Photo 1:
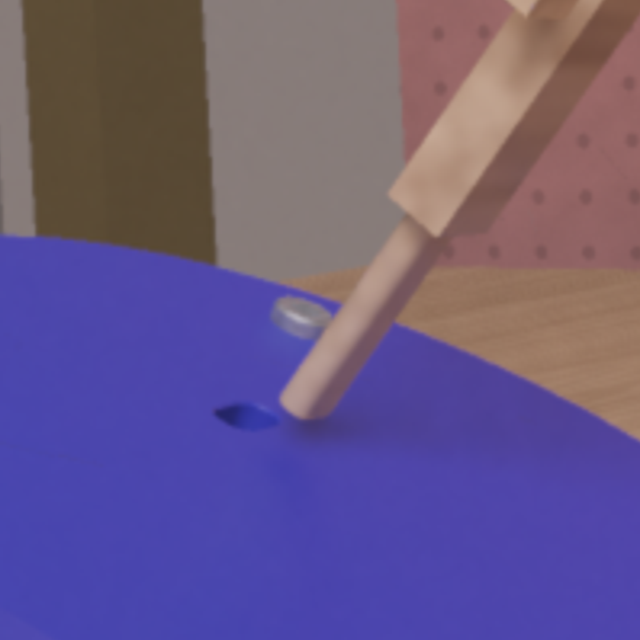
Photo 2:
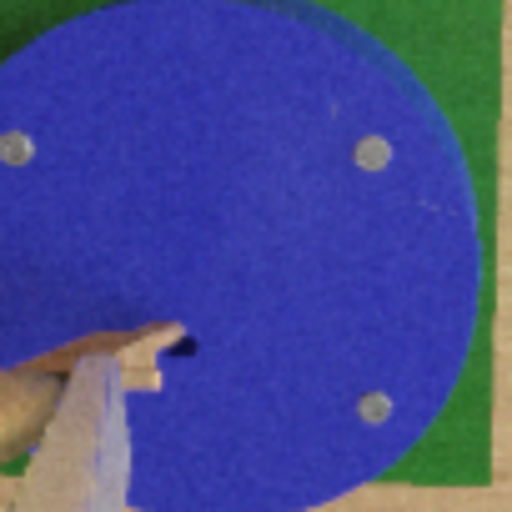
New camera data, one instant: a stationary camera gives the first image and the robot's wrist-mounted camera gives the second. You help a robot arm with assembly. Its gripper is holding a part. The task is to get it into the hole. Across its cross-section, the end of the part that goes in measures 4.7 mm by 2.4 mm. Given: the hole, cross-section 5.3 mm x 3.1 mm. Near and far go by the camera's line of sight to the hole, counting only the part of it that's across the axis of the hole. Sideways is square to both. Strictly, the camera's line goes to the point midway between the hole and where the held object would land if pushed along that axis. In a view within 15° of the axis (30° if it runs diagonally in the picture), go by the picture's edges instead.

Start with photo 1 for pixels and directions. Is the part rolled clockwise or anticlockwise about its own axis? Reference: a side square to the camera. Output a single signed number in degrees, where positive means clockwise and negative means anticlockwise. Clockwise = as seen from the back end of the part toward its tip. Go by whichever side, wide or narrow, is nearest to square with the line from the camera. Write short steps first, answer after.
Across its tip, its midline runs from [290, 394] to [317, 418]
Square to the camera, that would run from [288, 395] to [319, 417]
So it's rolled about 21° clockwise
=> +21
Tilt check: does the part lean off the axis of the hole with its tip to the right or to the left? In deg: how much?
Left, 13 degrees
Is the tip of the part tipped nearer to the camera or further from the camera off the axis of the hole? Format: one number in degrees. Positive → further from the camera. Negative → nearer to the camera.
+2
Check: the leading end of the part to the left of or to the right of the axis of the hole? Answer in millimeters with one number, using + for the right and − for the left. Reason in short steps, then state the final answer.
Tip at [304, 406], hole at [247, 415]
Gap along the axis ≈ 2.3 mm
Pushed straight in, it lands at [292, 437]
Its miss has a component of 49.8 px to the right
Scale that way ≈ 15.58 px/mm
Offset = 49.8 / 15.58 = 3.2 mm
=> +3.2
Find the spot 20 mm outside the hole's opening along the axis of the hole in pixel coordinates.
[351, 136]
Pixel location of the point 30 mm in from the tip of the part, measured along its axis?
[564, 31]
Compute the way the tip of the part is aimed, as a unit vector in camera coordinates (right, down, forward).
[-0.52, 0.78, 0.34]
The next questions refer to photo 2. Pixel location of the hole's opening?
[177, 346]
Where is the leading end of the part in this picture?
[166, 329]
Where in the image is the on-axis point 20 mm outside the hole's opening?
[139, 409]
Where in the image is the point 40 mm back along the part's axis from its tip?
[45, 390]
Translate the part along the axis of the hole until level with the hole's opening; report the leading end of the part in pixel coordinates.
[170, 323]
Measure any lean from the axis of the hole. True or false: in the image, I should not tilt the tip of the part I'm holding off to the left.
False
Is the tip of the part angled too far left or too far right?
Too far right
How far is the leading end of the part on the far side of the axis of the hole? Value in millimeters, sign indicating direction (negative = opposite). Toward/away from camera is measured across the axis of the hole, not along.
-2.4
